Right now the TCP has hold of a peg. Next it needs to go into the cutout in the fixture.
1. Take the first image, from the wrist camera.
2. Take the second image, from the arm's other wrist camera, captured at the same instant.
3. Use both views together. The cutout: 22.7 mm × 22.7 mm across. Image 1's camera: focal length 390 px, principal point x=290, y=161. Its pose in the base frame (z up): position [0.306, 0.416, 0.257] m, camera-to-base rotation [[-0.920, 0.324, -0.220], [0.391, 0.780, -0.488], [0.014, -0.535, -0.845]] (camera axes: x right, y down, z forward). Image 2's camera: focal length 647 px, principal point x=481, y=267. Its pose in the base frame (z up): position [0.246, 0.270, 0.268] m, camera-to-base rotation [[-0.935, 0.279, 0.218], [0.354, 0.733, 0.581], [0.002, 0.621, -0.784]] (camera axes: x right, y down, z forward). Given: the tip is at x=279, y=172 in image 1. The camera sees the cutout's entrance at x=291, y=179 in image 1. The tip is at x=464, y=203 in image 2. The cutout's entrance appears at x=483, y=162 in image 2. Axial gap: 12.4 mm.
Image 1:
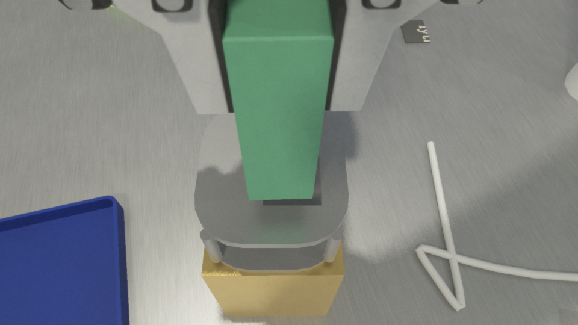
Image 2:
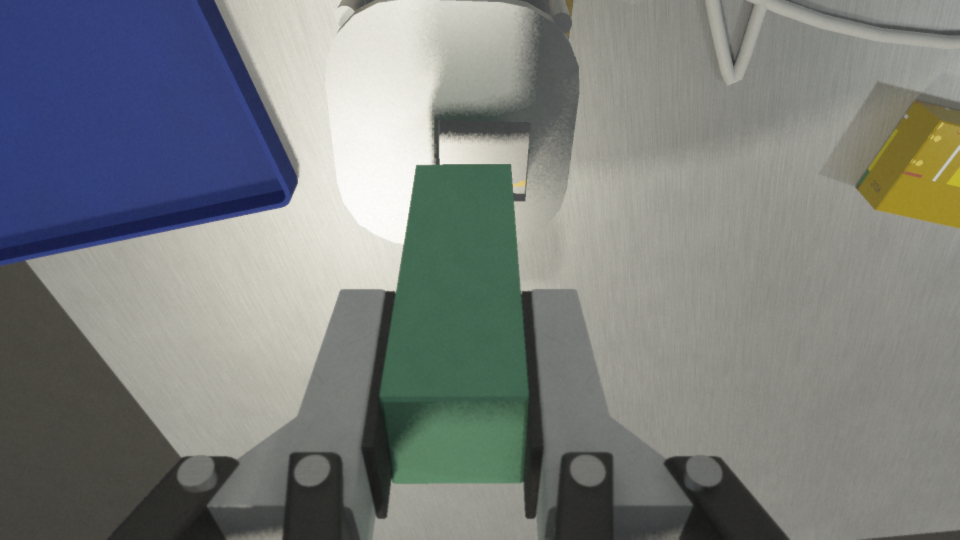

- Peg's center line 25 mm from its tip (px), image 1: x=279, y=131
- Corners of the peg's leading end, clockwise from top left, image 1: x=251, y=149, x=306, y=148, x=310, y=197, x=250, y=199
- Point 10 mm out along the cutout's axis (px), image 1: x=292, y=166
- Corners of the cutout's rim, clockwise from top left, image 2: x=438, y=119, x=532, y=122, x=525, y=201, x=439, y=199
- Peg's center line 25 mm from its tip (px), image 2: x=462, y=267
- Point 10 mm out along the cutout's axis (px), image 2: x=483, y=182
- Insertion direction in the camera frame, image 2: [0.00, -0.62, 0.78]
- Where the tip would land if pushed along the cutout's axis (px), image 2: x=465, y=176
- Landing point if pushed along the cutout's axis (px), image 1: x=280, y=189
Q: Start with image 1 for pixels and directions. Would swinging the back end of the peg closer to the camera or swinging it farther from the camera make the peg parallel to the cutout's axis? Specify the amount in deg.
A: 0°
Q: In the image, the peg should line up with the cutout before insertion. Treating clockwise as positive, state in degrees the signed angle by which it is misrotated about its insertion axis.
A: -2°
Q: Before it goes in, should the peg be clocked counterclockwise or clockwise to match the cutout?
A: clockwise
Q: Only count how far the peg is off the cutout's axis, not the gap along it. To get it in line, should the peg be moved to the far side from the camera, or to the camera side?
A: To the far side from the camera, 4.4 mm.
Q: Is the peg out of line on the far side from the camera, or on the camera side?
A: On the camera side, 4.4 mm.
